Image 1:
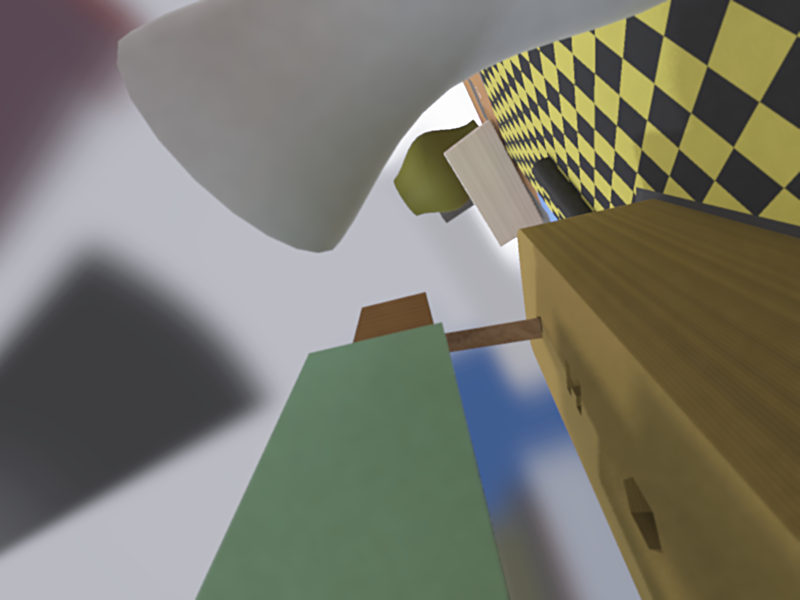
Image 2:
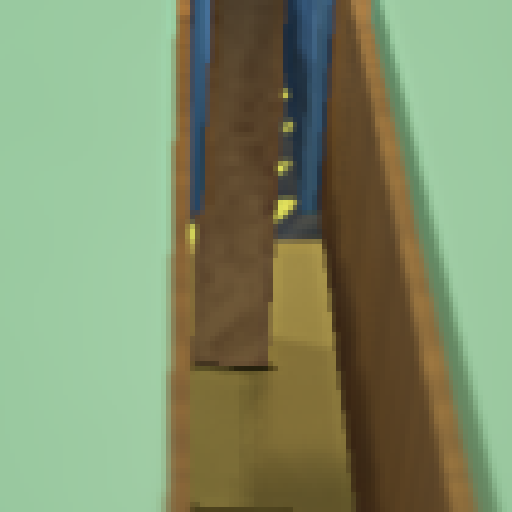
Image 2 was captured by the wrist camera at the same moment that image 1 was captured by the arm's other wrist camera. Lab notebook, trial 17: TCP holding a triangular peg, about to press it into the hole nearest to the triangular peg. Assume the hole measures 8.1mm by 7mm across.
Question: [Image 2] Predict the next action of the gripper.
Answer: It's lined up and straight, so slide it straight in.
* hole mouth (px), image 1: [539, 324]
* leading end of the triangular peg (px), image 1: [539, 324]
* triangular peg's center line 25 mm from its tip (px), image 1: [461, 337]
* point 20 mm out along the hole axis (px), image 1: [476, 334]
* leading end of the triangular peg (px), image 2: [228, 352]
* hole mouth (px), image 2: [229, 354]
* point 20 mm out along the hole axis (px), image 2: [237, 177]
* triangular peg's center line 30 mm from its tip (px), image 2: [240, 77]
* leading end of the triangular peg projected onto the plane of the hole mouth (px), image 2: [228, 353]
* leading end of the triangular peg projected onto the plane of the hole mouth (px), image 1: [539, 324]

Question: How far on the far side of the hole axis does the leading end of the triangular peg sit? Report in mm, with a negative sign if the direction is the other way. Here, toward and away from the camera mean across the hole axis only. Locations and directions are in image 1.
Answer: 0.1
